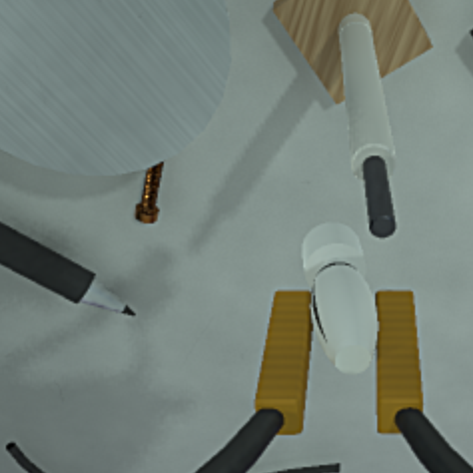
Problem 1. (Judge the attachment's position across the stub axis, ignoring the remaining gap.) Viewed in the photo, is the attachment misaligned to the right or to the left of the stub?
Left
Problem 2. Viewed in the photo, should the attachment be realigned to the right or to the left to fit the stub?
Right
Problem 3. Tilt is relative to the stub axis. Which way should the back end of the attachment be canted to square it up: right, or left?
It should be canted left.
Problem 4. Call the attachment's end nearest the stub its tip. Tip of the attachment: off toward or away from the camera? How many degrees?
Away, 8°
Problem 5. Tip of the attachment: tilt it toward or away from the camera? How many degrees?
Toward, 8°
